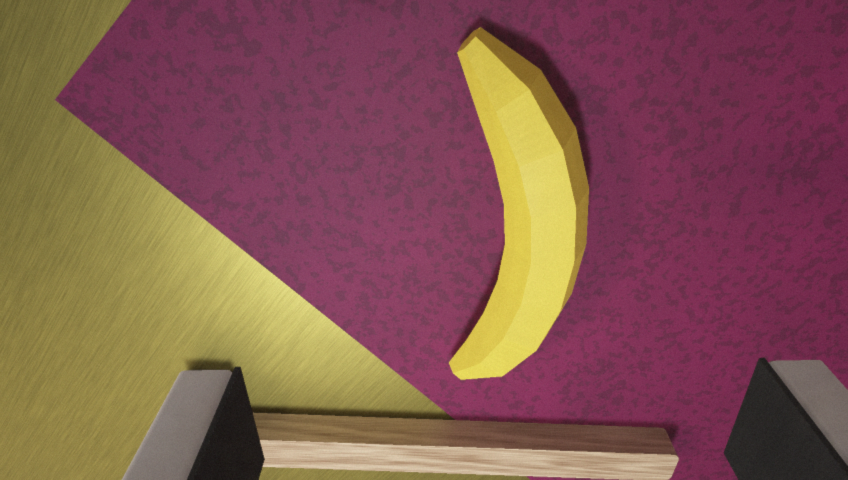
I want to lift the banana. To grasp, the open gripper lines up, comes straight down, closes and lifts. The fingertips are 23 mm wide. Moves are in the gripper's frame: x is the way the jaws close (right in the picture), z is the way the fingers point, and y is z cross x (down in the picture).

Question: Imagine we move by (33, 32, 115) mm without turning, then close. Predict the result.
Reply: It's held firmly, and lifts cleanly.

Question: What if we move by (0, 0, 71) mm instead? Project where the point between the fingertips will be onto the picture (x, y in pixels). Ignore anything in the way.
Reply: (468, 217)

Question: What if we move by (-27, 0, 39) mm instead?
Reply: (358, 284)

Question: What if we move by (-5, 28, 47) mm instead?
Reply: (455, 350)

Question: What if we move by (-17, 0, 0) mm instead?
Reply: (396, 412)

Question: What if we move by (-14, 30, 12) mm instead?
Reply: (420, 466)
